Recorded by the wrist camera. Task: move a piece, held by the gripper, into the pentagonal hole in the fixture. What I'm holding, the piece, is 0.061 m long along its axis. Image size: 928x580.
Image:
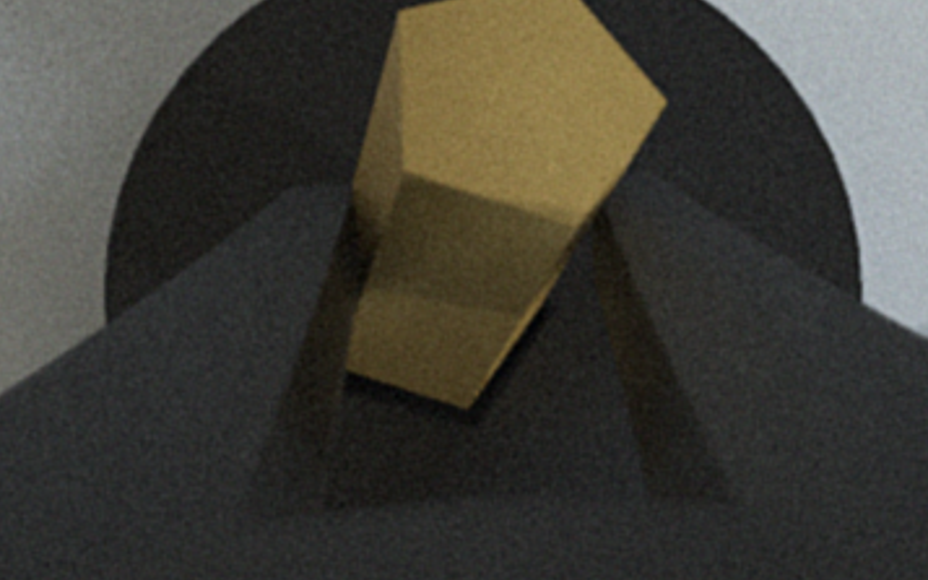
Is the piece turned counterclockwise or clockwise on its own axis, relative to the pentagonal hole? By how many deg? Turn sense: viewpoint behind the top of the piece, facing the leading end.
Clockwise, 1°
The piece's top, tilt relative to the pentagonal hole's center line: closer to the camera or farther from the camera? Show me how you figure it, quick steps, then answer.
Leading end at [428, 305]
50 mm back along its center line: [501, 142]
If it were straight, that would be at [410, 170]
The difference has a component of 20.9 px farther from the camera
At about 8.78 px/mm, that's 20.9 / 8.78 = 2.4 mm
Its top leans asin(2.4 / 50) = 3° that way, so its leading end points closer to the camera
Final answer: Farther
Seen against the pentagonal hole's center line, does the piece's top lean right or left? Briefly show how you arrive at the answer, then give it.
Leading end at [428, 305]
50 mm back along its center line: [501, 142]
If it were straight, that would be at [410, 170]
The difference has a component of 94.0 px right
At about 9.43 px/mm, that's 94.0 / 9.43 = 10.0 mm
Its top leans asin(10.0 / 50) = 12° that way, so its leading end points left
Final answer: Right
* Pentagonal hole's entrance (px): [433, 315]
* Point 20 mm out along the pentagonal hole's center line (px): [427, 271]
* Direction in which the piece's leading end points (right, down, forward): [-0.18, 0.40, 0.90]
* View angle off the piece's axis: 22°
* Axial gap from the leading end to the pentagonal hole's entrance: 5.1 mm
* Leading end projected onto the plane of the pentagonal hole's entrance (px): [430, 315]
